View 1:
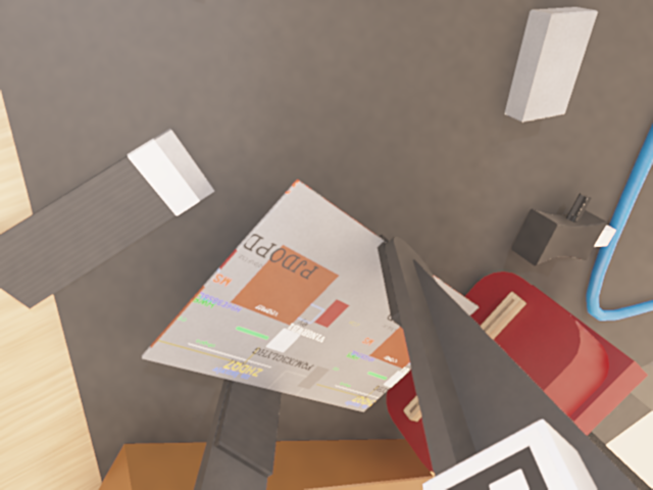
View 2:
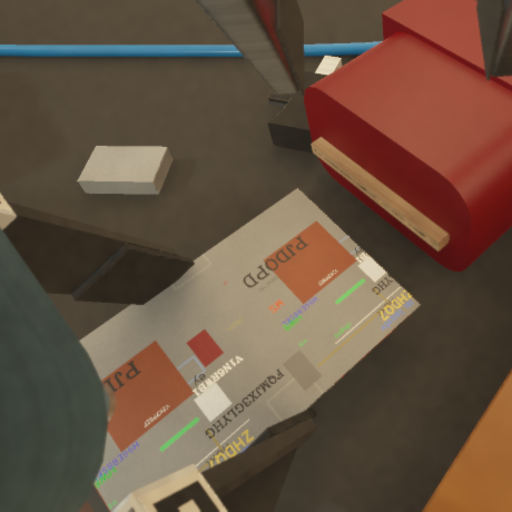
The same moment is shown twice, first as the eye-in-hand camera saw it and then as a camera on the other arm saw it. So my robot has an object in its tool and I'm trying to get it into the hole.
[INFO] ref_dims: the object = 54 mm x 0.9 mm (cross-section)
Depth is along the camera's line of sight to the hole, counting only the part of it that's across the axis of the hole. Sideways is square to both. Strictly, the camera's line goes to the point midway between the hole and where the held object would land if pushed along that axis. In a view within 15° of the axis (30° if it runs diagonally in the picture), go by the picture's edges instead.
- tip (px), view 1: [418, 360]
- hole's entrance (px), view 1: [460, 357]
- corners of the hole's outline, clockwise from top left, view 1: [510, 300], [512, 302], [412, 411], [410, 408]
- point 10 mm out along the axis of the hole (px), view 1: [447, 350]
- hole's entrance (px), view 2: [370, 193]
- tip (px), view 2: [355, 243]
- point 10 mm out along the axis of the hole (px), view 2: [346, 212]
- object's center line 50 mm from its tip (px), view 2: [211, 357]
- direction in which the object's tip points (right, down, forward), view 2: [0.72, -0.54, 0.44]
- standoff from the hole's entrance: 14.5 mm
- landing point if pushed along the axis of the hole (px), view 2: [390, 214]
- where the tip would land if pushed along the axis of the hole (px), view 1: [438, 369]
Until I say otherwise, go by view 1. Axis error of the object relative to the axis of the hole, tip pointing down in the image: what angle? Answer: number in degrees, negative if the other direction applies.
0
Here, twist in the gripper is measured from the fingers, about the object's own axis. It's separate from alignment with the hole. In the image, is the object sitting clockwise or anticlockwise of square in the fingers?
anticlockwise
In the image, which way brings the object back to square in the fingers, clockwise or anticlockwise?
clockwise
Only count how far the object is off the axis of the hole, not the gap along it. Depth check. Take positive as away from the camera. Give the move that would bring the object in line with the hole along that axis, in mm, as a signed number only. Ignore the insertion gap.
-6.0
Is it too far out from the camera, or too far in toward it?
Too far out from the camera, 6.0 mm.
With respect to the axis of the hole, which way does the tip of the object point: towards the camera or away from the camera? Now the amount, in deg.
0°
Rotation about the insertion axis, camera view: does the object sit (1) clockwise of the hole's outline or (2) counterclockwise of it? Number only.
1
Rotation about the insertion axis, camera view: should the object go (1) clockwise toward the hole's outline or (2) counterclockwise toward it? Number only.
2
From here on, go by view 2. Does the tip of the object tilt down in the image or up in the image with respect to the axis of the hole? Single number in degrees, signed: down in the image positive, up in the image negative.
0
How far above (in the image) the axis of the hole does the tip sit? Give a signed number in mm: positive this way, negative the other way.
-8.9
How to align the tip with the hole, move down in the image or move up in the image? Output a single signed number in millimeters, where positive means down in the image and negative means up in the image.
-8.9
